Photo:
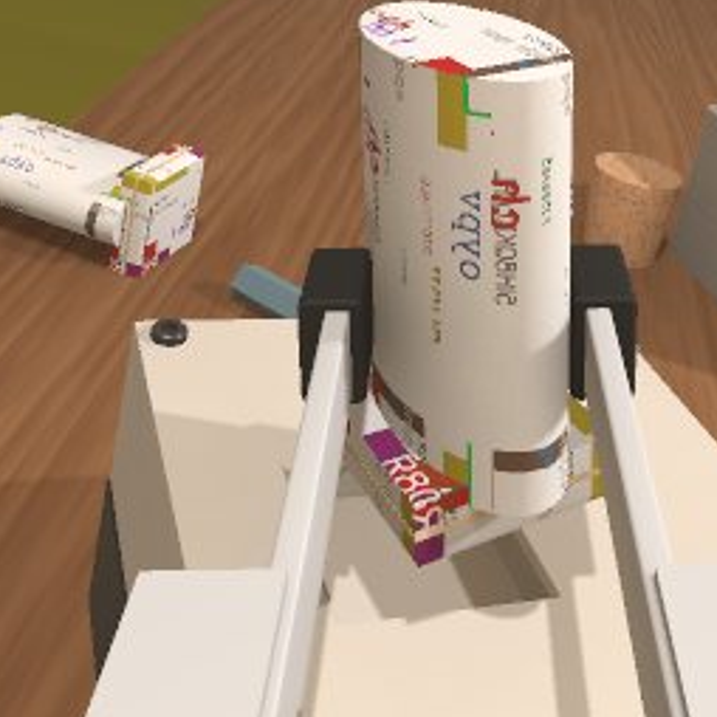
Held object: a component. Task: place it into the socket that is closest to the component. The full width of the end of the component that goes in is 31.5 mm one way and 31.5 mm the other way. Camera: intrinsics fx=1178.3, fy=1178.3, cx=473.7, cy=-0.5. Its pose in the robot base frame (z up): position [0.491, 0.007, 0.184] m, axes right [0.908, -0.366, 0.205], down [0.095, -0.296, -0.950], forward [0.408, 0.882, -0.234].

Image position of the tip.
x=464, y=470
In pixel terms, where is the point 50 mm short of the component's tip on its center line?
x=461, y=154
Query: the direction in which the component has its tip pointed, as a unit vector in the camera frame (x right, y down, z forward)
[0.01, 0.97, 0.24]
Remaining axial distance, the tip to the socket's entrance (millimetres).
12.9 mm
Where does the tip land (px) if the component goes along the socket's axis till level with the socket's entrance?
x=447, y=543
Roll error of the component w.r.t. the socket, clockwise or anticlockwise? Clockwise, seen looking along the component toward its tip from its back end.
Anticlockwise
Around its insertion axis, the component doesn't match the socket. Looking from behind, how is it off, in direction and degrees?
Counter-clockwise by 7°
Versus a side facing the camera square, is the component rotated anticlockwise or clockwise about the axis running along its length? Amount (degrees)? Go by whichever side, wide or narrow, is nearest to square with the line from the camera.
Anticlockwise, 28°
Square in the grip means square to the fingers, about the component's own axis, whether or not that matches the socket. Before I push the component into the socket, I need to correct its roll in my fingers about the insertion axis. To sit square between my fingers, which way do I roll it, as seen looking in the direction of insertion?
Clockwise
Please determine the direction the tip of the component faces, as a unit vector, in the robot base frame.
[0.20, -0.08, -0.98]
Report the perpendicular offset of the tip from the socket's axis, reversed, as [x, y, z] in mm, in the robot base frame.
[-3.9, 4.3, 0.0]
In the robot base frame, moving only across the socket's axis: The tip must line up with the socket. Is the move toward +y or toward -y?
+y
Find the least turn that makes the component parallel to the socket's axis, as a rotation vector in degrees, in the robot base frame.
[4, 11, 0]
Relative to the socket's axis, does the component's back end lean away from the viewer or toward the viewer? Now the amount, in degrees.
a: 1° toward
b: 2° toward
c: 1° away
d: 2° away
b
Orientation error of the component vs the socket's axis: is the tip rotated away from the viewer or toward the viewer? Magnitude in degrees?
Away, 2°
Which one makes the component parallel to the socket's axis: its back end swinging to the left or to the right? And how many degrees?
Right, 12°
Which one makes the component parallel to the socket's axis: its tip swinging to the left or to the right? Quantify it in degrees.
Left, 12°
